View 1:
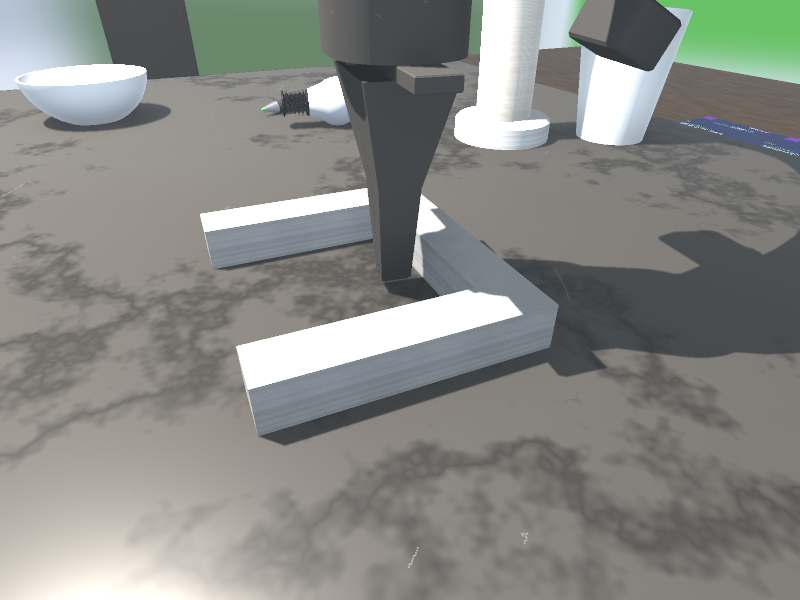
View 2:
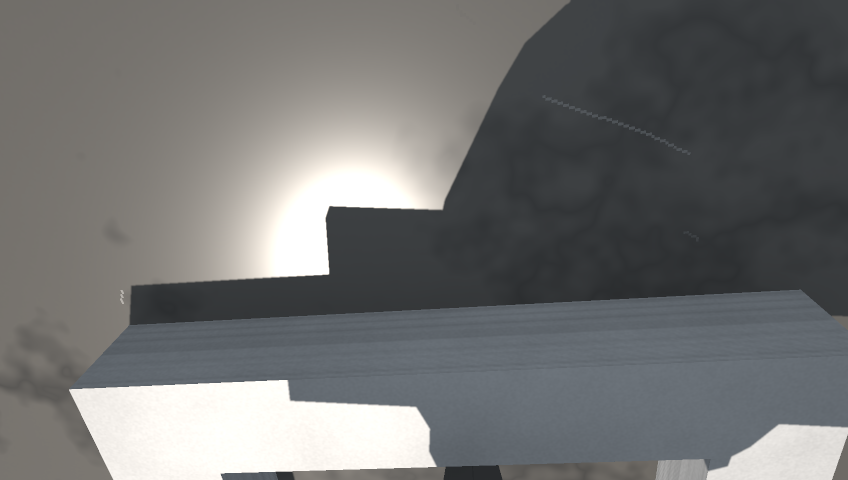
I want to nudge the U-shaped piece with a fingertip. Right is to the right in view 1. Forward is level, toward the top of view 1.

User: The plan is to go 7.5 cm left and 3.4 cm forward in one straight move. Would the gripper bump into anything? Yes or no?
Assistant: Yes
